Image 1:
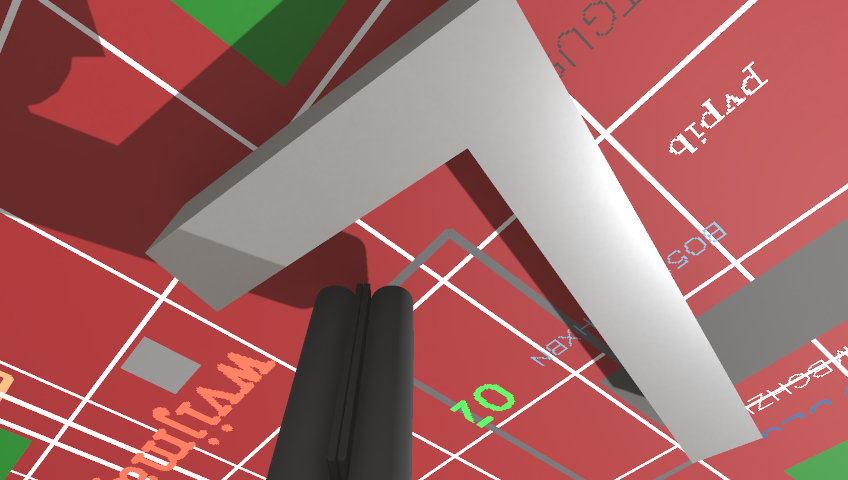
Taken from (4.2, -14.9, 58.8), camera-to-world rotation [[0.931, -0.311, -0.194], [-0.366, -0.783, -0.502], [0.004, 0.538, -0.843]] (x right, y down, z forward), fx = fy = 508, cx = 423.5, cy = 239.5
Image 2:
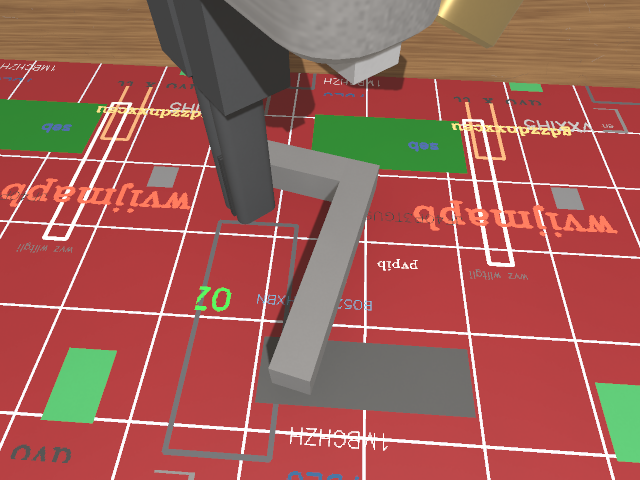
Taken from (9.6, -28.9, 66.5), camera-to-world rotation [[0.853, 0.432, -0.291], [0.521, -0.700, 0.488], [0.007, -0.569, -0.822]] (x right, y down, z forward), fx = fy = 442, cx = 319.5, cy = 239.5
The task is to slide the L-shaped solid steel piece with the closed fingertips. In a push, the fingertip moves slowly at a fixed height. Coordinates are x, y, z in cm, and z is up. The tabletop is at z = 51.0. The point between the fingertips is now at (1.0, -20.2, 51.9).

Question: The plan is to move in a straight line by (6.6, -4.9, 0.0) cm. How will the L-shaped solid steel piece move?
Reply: It slides, and turns counterclockwise by about 20° (seen from above).

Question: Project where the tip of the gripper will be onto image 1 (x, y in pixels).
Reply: (765, 400)

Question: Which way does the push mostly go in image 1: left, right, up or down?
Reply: right
